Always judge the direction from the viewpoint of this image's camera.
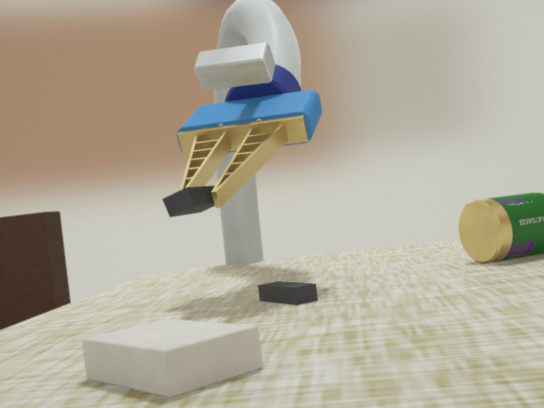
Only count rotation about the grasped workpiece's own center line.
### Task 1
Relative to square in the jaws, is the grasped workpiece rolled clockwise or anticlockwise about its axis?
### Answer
Anticlockwise

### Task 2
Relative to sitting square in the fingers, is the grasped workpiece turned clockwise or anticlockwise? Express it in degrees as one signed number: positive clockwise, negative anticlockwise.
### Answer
-18

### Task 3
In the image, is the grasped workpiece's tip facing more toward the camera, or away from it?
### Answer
Toward
